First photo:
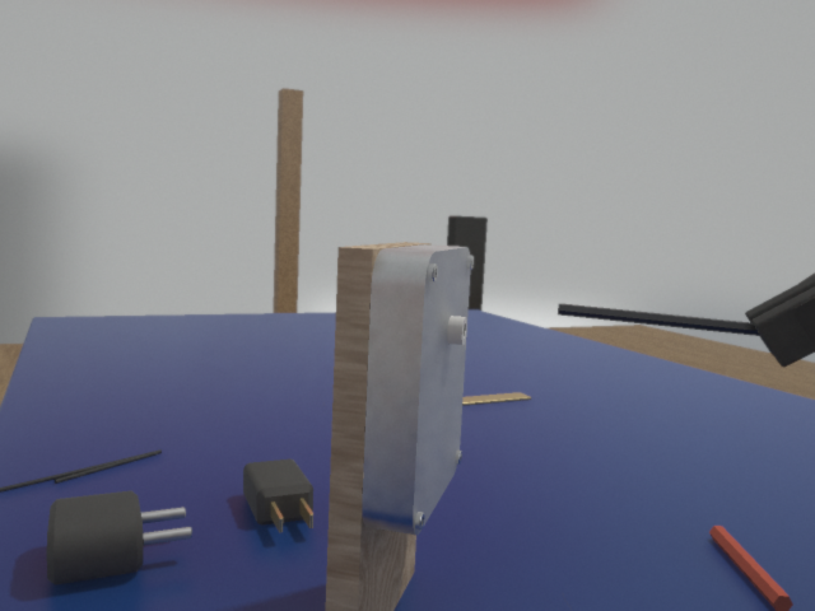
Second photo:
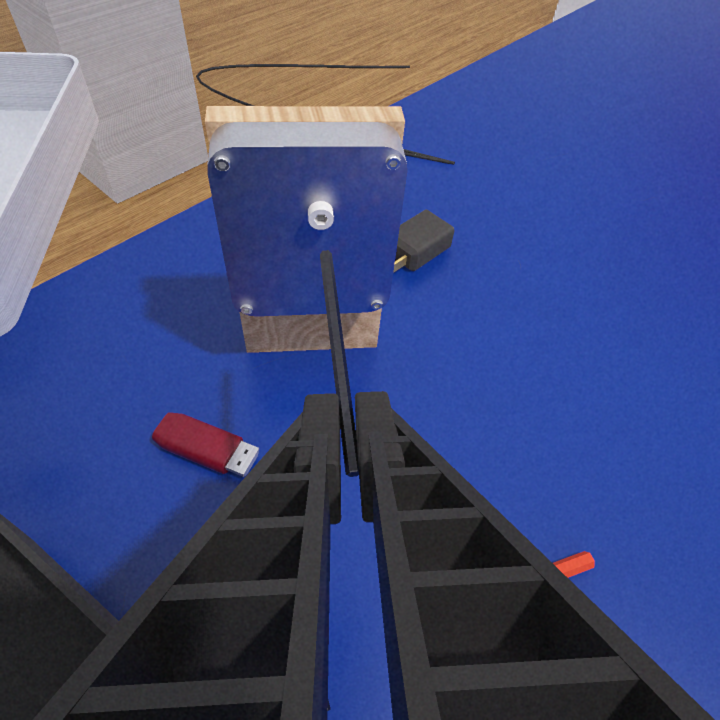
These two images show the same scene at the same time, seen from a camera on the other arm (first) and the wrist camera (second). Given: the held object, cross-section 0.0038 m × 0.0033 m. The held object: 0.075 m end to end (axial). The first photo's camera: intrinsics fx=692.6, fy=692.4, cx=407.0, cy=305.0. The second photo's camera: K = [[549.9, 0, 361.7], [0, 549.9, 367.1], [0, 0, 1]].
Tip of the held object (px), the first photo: (558, 309)
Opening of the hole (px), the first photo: (464, 331)
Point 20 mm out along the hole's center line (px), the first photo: (528, 336)
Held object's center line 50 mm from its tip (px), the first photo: (734, 327)
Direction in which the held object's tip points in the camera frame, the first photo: [-0.97, -0.10, 0.23]
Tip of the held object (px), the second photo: (325, 253)
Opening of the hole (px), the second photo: (321, 219)
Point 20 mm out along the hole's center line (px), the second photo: (324, 257)
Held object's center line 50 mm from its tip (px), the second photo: (342, 386)
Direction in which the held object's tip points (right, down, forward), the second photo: [-0.13, -0.82, 0.56]
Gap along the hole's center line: 28.4 mm
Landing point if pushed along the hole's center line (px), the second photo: (320, 197)
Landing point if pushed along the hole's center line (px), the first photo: (466, 301)

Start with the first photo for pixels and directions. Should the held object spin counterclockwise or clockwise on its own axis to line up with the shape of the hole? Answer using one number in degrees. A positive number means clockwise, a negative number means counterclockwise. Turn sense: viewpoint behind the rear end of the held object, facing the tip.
3.3

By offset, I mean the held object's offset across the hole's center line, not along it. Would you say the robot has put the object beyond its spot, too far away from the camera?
No

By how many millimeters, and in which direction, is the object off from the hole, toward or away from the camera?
1.4 mm toward the camera

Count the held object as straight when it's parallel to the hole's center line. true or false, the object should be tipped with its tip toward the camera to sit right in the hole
false

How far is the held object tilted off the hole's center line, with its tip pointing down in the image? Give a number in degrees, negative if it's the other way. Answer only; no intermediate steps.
-1.4

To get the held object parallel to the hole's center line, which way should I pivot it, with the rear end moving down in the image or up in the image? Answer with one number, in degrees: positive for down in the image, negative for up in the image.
-1.4
